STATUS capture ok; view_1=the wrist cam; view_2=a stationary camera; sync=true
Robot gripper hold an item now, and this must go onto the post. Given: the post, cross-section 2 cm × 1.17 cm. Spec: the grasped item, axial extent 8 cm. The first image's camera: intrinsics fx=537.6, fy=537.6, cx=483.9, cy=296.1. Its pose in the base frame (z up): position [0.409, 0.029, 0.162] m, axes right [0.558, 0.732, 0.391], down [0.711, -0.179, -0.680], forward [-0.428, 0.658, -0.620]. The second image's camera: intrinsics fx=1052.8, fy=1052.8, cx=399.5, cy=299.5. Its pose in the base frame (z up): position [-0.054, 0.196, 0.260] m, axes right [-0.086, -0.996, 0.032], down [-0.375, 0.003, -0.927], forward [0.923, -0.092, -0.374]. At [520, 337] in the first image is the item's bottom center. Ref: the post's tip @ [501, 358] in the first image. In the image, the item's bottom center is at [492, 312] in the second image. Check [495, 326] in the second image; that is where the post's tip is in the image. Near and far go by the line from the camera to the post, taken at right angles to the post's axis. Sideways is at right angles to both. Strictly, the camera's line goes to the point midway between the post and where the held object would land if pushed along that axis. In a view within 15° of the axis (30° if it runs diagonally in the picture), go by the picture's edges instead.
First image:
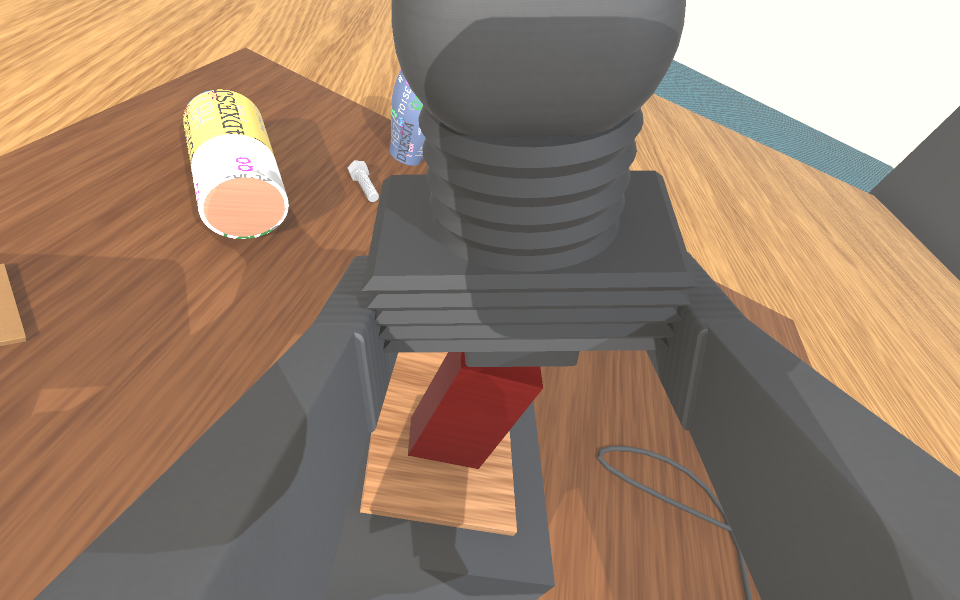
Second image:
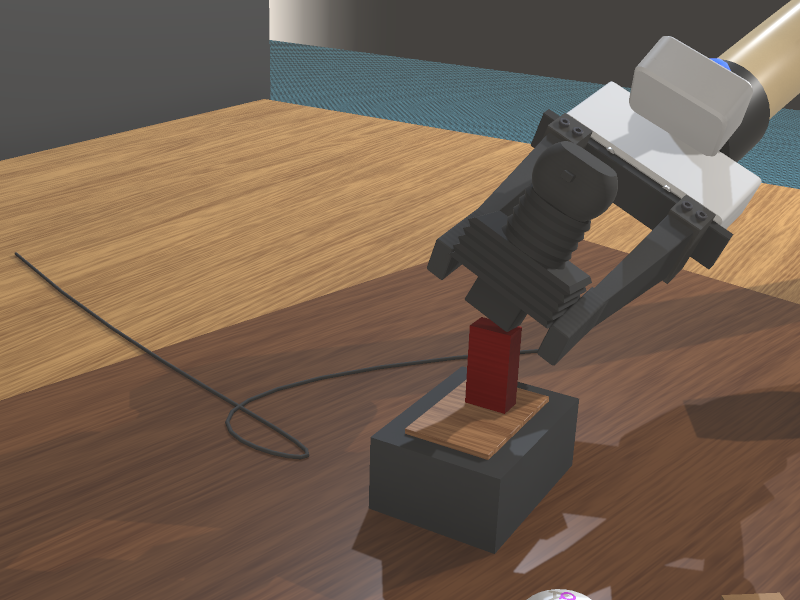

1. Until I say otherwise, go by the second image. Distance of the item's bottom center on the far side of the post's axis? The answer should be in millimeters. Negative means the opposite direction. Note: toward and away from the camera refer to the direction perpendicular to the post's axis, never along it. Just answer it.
-0.6

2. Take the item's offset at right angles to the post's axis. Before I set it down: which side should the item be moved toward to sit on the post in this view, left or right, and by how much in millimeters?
Right, 2.0 millimeters

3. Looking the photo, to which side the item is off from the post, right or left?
Left

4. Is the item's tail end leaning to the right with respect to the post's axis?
yes

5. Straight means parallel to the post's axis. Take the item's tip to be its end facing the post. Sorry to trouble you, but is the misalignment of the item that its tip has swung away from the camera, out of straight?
Yes

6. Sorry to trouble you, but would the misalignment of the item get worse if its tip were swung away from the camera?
Yes
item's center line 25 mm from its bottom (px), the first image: [523, 260]
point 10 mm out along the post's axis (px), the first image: [520, 330]
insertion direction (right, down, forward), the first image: [-0.39, 0.68, 0.62]
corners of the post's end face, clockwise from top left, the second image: [469, 325], [481, 316], [522, 327], [510, 335]
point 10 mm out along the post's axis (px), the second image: [497, 305]
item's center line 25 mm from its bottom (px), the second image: [520, 267]
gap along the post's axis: 6.7 mm
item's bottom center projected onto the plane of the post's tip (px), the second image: [491, 326]
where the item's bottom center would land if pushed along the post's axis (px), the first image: [507, 355]
